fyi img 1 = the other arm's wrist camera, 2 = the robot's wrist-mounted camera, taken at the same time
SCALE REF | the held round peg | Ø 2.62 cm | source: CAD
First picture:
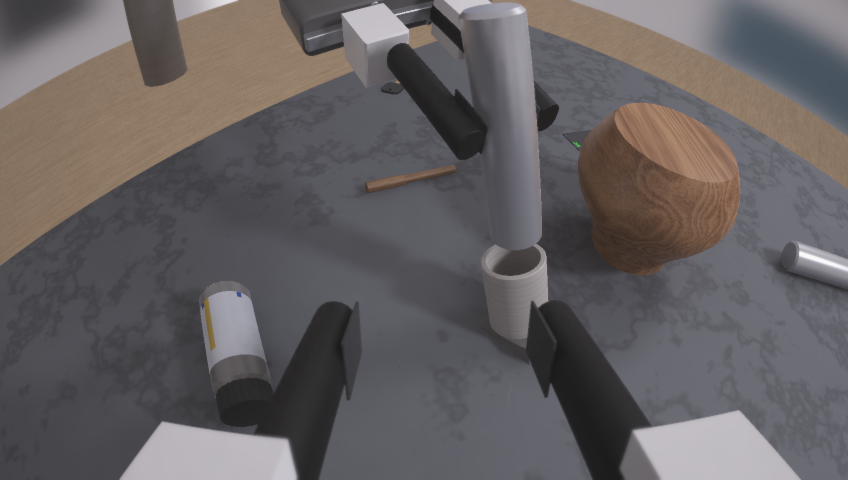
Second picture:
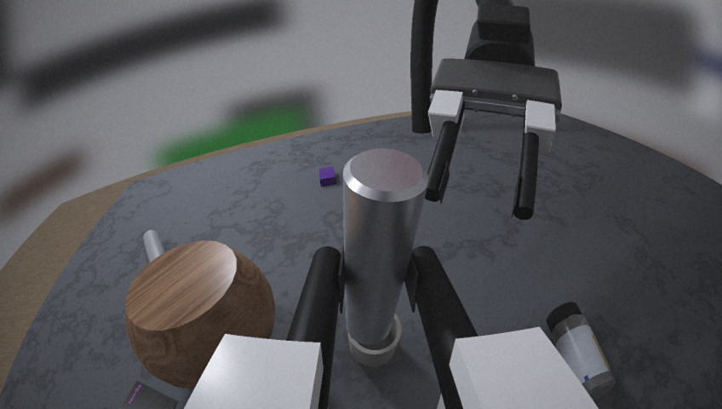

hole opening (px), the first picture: [513, 258]
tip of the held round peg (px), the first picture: [516, 236]
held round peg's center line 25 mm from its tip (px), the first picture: [513, 194]
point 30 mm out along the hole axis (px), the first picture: [507, 207]
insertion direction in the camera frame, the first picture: [0.20, 0.82, 0.53]
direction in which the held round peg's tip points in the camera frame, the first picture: [0.19, 0.77, 0.61]
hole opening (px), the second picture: [374, 328]
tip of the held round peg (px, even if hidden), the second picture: [368, 325]
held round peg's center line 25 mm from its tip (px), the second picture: [370, 306]
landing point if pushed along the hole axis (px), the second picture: [368, 331]
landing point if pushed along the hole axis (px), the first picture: [518, 253]
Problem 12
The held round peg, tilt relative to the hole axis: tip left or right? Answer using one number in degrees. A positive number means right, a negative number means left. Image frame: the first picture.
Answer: -1
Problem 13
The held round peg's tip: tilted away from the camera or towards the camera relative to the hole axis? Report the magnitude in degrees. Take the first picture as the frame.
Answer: 5 degrees away
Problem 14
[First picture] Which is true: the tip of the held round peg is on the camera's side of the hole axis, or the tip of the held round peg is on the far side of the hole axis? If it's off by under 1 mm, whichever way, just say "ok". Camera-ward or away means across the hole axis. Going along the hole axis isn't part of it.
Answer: far side
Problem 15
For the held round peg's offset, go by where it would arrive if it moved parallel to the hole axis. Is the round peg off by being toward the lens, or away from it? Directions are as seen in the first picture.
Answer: Away from the lens, 3.6 mm.
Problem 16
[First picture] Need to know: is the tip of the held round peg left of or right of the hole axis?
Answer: right
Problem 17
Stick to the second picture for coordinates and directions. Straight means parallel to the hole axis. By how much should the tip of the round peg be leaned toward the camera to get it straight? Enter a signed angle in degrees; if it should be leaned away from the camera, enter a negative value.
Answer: -5°
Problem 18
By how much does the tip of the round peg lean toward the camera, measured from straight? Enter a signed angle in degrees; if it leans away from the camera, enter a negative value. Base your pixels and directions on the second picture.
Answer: 5°
